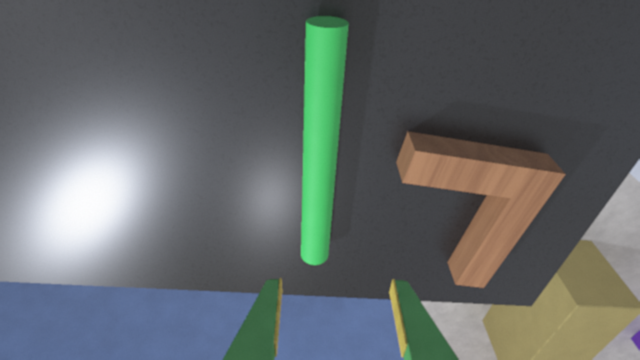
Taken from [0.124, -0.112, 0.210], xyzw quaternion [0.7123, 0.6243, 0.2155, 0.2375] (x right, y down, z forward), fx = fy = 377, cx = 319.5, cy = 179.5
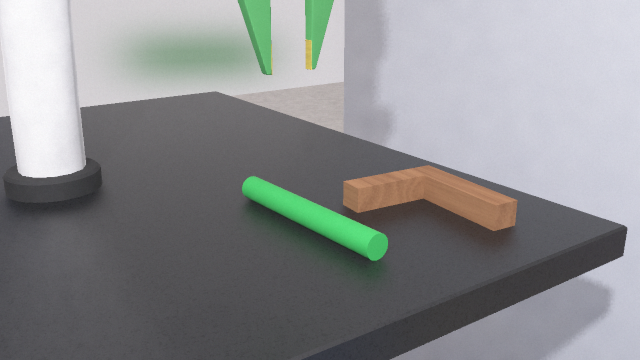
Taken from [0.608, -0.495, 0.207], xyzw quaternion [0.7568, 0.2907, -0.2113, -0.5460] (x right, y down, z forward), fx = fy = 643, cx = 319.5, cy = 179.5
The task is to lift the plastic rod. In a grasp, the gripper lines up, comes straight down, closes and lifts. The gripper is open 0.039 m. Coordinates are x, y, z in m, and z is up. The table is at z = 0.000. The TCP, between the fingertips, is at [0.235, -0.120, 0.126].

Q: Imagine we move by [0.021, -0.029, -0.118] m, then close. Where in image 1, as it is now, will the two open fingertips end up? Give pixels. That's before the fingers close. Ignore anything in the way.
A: [255, 156] and [316, 157]

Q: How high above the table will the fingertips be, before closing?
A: 0.008 m

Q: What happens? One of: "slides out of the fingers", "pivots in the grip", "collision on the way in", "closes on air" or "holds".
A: collision on the way in
